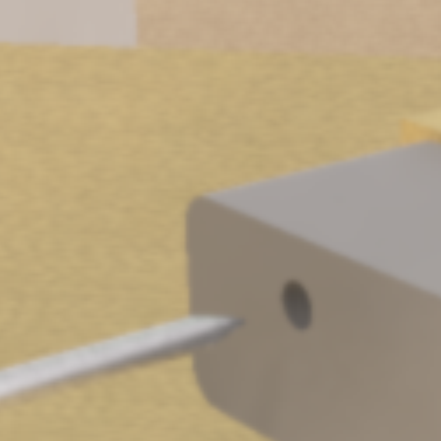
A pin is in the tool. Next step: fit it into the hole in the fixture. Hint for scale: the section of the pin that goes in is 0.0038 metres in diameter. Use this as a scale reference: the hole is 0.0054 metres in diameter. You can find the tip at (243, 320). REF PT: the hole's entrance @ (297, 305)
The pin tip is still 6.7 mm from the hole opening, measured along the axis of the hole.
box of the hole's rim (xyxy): [282, 280, 312, 330]
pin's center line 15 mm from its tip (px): (118, 356)
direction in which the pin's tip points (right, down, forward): [0.80, -0.21, 0.55]
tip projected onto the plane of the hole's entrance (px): (297, 305)
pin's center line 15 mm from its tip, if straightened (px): (118, 356)
